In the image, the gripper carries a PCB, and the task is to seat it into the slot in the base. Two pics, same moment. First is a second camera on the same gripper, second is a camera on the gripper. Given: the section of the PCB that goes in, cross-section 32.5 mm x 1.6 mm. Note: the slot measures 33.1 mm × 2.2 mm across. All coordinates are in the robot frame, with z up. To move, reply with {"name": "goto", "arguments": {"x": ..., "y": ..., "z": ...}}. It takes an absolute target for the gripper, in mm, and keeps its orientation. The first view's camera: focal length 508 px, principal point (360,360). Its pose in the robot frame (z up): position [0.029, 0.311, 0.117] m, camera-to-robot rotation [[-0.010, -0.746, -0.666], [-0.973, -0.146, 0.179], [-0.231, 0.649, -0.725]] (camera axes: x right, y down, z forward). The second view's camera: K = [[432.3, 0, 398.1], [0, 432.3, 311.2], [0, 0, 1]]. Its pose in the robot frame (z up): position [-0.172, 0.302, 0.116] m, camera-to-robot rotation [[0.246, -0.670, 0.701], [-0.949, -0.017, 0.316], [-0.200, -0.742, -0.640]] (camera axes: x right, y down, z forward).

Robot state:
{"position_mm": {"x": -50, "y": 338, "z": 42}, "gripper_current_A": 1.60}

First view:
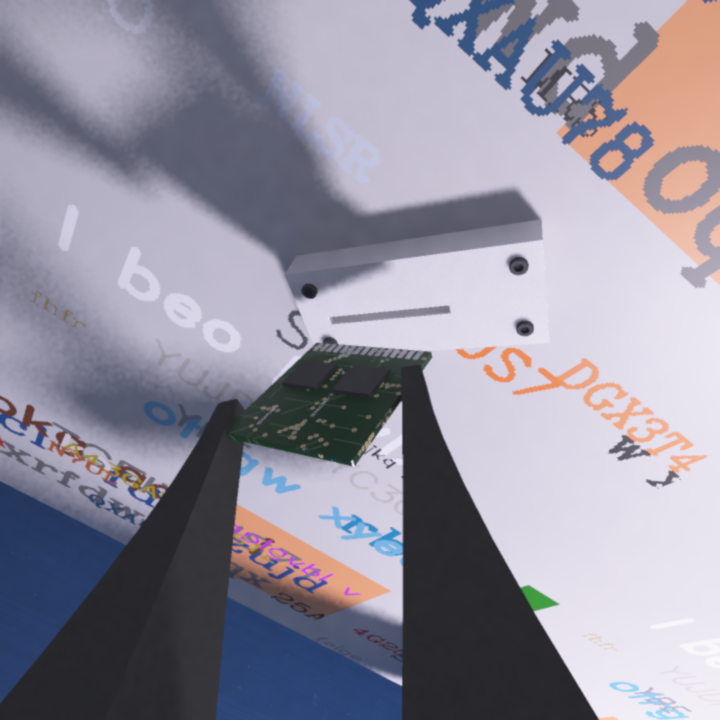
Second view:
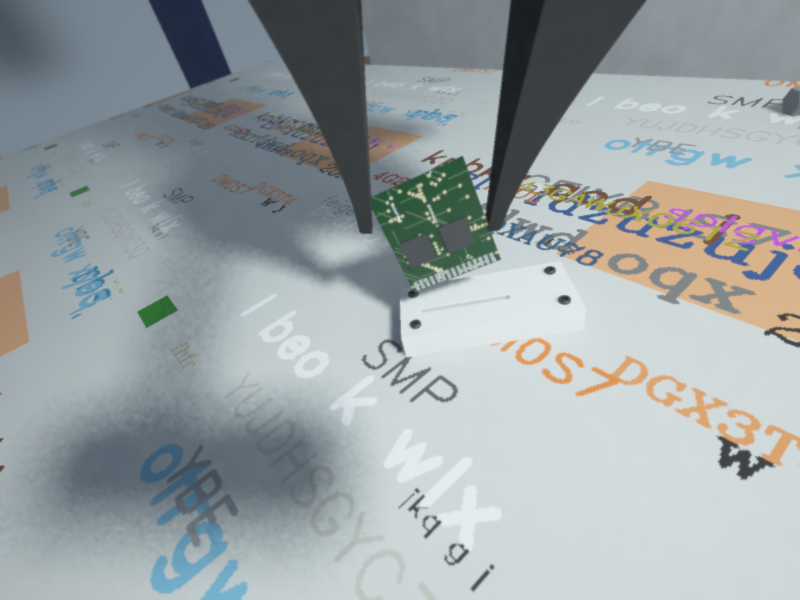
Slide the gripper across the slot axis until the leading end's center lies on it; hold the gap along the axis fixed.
{"name": "goto", "arguments": {"x": -49, "y": 337, "z": 42}}
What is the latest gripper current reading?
1.60 A
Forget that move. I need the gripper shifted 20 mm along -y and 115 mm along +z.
{"name": "goto", "arguments": {"x": -50, "y": 318, "z": 157}}
